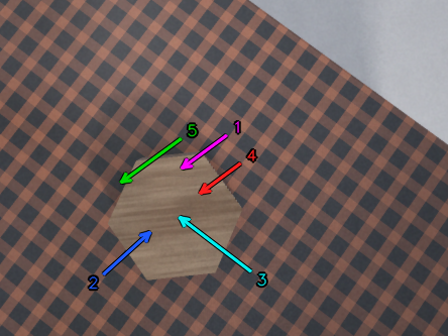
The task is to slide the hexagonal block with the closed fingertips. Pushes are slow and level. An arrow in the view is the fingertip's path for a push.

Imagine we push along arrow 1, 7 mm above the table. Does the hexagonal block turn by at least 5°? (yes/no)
yes
